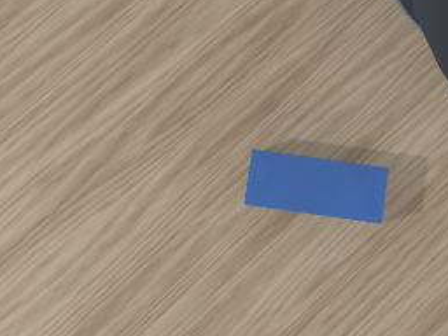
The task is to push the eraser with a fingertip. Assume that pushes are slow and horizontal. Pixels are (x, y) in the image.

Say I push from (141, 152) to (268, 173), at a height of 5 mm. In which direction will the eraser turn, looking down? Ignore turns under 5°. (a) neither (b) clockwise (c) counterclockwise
a
